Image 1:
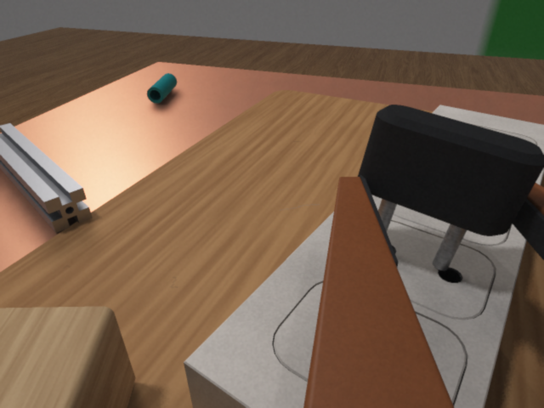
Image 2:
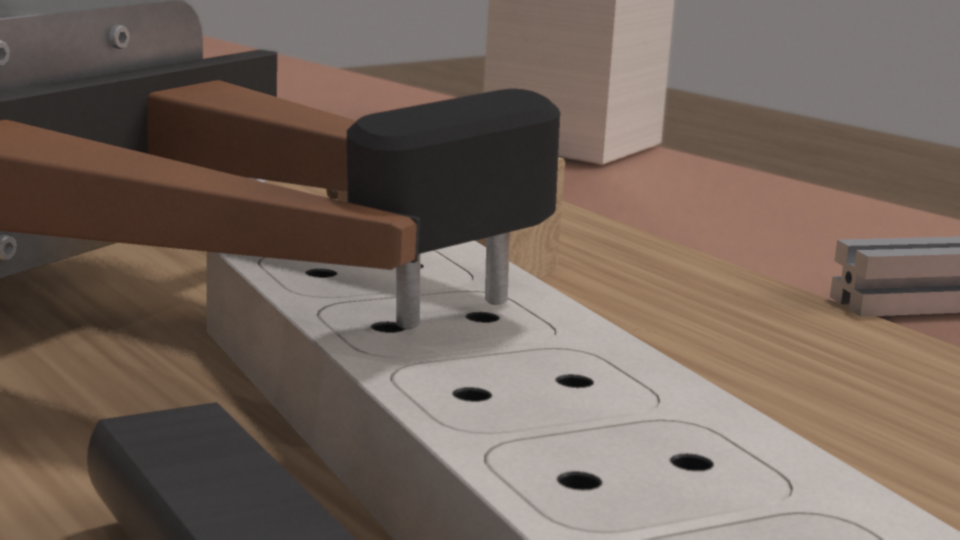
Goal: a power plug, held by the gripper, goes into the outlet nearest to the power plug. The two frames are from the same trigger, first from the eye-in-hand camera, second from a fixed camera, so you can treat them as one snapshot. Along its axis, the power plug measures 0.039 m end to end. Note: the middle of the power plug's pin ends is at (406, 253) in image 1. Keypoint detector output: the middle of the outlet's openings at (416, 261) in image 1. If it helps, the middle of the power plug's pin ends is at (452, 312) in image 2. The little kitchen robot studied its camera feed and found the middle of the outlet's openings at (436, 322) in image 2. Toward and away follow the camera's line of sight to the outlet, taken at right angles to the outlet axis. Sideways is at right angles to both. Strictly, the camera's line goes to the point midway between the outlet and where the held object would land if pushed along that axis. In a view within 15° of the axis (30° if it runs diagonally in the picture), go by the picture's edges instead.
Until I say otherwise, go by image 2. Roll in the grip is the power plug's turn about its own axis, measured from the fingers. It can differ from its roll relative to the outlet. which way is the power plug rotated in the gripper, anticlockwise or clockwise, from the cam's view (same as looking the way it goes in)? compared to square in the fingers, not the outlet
clockwise
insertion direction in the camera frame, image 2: [-0.06, 0.96, 0.29]
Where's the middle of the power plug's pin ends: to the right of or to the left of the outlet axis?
right
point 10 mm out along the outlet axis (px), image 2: (438, 269)
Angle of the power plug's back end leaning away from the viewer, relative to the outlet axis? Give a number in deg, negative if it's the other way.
-9
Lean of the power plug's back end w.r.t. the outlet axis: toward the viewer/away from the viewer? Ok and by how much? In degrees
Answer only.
toward, 9°
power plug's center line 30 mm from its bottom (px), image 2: (455, 160)
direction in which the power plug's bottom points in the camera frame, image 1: [-0.15, 0.85, 0.51]
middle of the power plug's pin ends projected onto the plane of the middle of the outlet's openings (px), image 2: (452, 320)
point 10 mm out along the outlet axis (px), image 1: (423, 234)
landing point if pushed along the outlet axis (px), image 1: (405, 257)
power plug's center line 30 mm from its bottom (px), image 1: (445, 161)
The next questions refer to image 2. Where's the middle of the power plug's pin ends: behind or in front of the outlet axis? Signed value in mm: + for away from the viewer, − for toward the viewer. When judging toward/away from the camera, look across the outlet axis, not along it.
1.3
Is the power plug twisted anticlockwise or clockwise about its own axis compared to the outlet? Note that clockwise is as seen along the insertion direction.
anticlockwise
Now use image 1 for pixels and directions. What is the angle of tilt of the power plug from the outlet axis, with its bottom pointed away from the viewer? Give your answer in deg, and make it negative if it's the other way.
-6
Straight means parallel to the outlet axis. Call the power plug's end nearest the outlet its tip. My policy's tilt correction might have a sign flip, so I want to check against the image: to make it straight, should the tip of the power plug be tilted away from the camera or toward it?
The tip should be tilted away from the camera.
